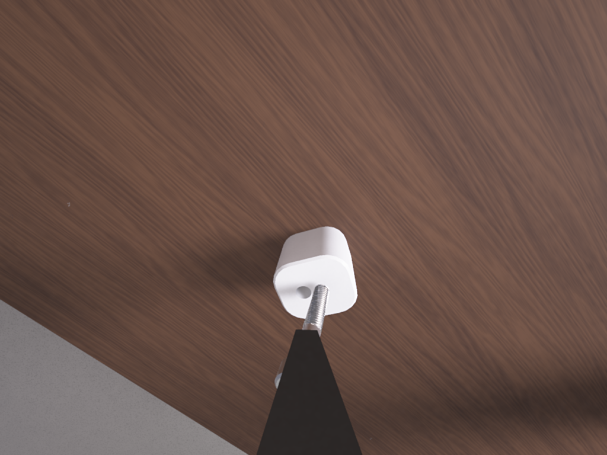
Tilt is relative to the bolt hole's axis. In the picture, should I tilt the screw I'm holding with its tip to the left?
Yes

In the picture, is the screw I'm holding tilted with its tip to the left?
No

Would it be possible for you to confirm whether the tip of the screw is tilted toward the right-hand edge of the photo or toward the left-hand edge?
It is tilted toward the right-hand edge.

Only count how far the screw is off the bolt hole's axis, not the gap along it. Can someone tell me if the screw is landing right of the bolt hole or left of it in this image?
It's landing right of it.

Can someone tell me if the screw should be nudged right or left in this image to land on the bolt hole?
It should be nudged left.

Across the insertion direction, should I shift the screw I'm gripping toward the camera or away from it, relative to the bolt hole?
I should shift it away from the camera.

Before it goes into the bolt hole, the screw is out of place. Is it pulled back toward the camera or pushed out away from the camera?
Pulled back

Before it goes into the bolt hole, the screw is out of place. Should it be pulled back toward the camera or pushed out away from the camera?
Pushed out
